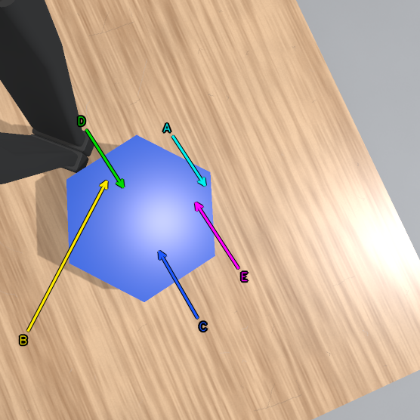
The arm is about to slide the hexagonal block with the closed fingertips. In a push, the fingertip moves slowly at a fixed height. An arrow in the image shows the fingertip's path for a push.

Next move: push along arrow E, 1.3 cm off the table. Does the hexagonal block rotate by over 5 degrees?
Yes.
